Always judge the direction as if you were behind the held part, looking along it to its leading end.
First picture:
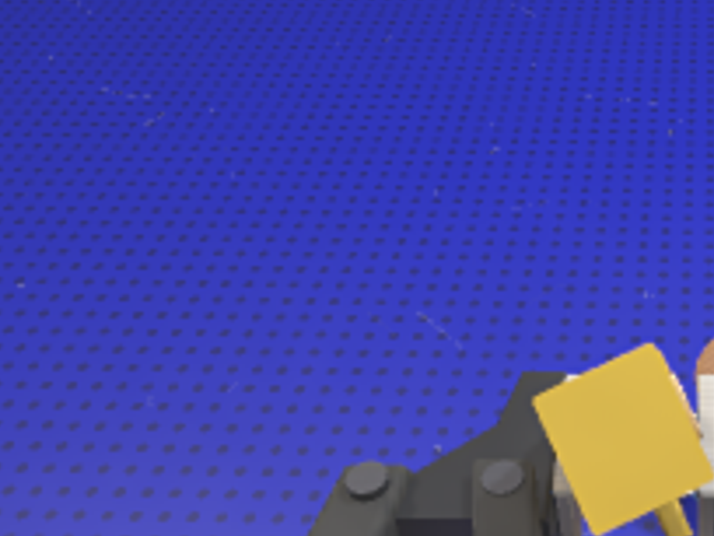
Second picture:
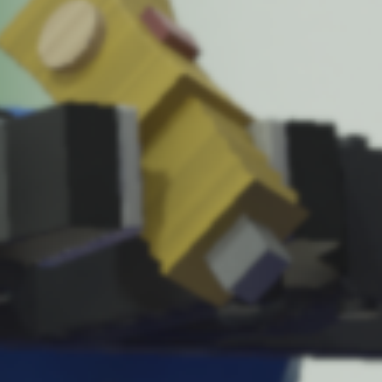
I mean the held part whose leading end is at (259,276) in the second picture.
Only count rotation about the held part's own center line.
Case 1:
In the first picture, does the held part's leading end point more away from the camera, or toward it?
Away
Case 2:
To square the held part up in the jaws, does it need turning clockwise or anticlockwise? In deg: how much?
25.2° clockwise
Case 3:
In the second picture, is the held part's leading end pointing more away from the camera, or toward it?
Toward
